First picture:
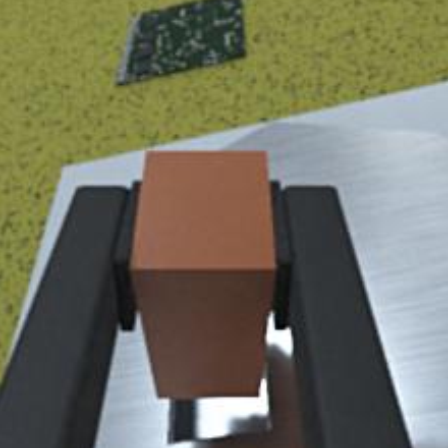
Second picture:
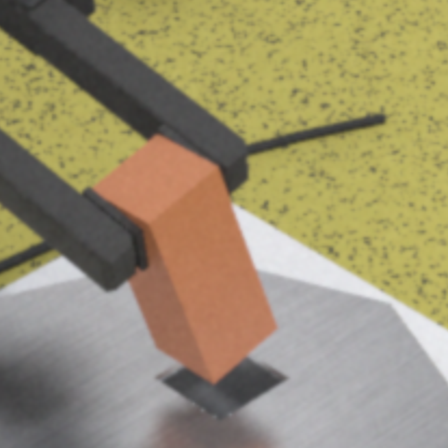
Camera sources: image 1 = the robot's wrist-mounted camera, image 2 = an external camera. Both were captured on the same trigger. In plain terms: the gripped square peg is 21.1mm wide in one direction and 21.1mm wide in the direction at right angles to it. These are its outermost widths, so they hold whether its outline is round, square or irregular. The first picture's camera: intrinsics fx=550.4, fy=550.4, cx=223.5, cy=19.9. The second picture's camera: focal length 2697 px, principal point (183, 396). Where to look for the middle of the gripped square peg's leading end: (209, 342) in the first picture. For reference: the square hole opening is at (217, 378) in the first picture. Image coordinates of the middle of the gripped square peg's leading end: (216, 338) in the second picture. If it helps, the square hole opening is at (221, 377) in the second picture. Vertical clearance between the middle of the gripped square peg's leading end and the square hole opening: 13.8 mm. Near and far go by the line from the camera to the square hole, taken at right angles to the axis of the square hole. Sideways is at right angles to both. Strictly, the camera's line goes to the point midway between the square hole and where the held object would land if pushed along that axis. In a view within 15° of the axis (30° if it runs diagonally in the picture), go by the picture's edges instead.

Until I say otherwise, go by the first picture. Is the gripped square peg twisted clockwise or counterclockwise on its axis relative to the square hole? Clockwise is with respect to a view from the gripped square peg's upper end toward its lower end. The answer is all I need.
clockwise
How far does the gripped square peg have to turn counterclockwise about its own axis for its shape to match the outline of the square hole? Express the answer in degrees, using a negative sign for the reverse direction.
2
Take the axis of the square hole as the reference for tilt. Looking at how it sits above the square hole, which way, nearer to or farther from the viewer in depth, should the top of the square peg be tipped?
Away from the viewer
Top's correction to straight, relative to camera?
13° away from the camera.
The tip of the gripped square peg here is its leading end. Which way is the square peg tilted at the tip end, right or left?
Left
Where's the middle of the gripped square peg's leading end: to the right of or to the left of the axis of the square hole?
right
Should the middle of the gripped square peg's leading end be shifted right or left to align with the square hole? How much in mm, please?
left, 2.4 mm
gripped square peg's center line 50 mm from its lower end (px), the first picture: (205, 211)
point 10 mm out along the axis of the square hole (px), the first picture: (204, 357)
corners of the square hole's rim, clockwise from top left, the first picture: (174, 338), (258, 323), (267, 426), (170, 441)
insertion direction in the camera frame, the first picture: [0.27, 0.81, 0.52]
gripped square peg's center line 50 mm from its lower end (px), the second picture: (155, 184)
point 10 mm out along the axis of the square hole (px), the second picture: (221, 345)
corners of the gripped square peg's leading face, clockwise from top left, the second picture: (156, 348), (219, 294), (278, 328), (213, 384)
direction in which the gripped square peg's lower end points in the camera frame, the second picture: [0.28, 0.67, 0.69]
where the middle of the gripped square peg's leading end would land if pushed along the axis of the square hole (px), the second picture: (217, 383)
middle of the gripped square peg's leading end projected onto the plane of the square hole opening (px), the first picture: (226, 372)
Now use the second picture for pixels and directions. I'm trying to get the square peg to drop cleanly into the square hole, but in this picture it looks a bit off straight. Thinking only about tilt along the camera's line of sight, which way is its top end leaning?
Toward the camera
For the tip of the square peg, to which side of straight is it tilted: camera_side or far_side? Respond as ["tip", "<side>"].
["tip", "far_side"]
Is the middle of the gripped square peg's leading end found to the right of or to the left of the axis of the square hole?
left
